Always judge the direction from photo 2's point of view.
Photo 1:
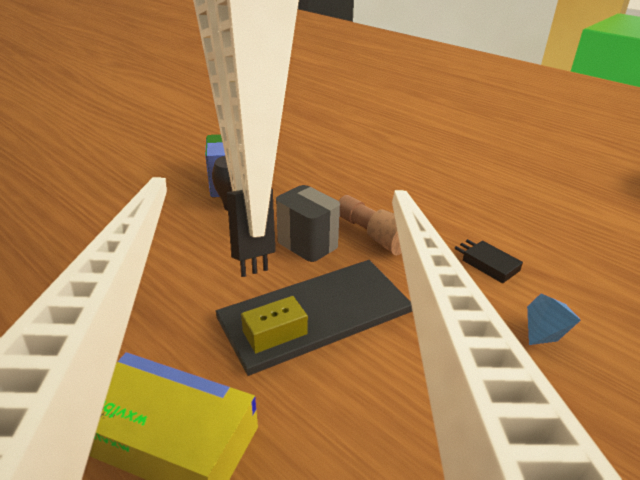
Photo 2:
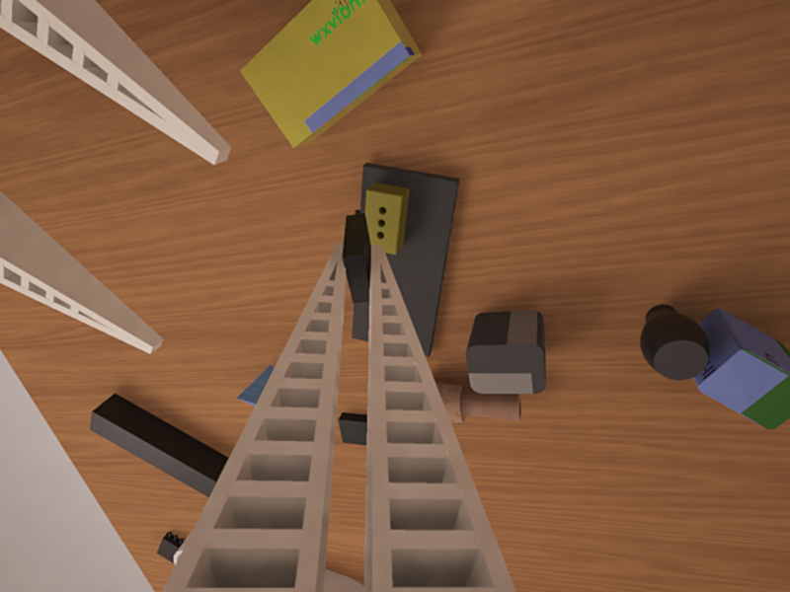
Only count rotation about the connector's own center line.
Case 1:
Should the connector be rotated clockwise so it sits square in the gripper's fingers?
Yes

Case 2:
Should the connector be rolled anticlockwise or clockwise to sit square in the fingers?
Clockwise

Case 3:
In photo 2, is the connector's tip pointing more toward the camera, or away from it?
Away
